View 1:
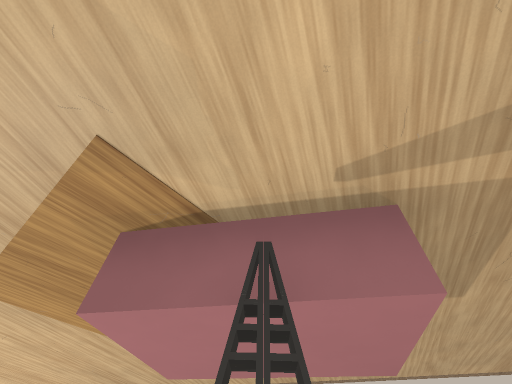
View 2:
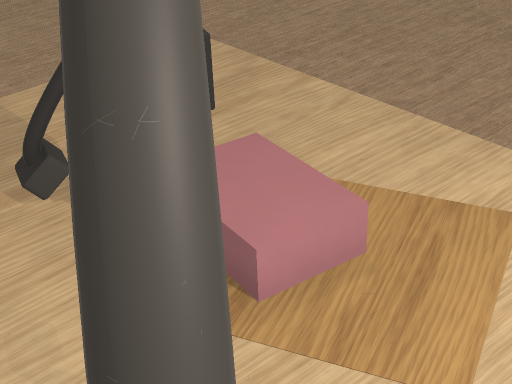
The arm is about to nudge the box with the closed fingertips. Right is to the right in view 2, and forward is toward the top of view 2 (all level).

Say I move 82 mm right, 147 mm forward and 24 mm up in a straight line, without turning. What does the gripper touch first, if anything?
The box
